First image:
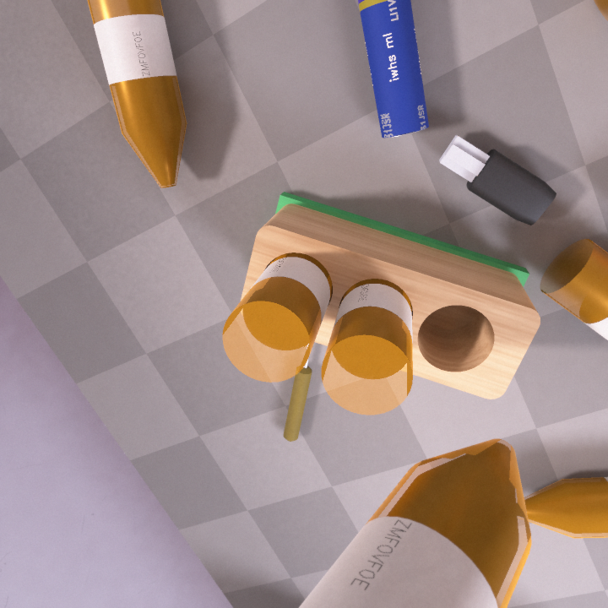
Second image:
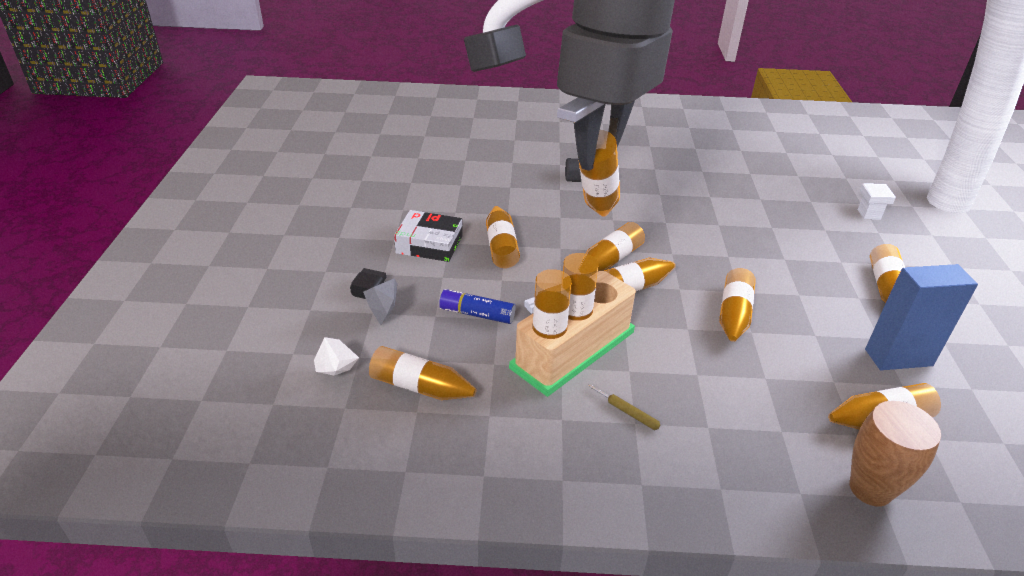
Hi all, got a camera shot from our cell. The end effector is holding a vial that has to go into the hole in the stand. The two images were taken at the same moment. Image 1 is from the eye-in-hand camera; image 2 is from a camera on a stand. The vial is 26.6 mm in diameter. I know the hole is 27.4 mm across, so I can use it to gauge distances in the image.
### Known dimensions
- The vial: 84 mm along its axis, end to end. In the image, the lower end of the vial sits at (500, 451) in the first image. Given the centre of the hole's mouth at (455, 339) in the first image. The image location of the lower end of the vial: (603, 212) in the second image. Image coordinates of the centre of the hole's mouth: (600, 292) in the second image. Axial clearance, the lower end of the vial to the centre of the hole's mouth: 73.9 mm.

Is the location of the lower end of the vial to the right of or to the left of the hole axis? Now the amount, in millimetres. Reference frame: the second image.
Left, 5.7 mm

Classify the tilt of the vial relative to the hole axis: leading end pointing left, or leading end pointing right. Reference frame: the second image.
Right

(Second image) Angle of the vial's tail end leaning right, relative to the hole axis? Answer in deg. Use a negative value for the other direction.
-6.9

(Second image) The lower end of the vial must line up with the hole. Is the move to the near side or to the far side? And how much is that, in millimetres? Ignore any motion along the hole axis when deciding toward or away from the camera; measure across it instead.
Near side, 5.9 mm

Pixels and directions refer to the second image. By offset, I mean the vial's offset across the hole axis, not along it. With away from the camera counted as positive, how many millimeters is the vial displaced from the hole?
5.9 mm

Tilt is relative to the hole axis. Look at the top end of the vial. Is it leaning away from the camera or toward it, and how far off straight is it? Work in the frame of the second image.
Toward the camera, 25.8 degrees
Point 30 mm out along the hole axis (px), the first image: (463, 381)
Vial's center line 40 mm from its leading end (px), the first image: (427, 573)
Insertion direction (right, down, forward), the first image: [0.17, -0.38, 0.91]
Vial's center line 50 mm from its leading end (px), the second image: (599, 175)
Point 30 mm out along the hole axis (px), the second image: (604, 263)
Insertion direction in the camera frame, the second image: [-0.03, 0.78, 0.63]
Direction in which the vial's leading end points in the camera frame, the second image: [0.17, 0.44, 0.88]
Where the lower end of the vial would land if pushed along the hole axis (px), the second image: (594, 287)
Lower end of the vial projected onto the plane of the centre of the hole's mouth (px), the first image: (467, 321)

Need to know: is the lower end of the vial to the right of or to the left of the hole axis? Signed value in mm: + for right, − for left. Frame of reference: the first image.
5.6
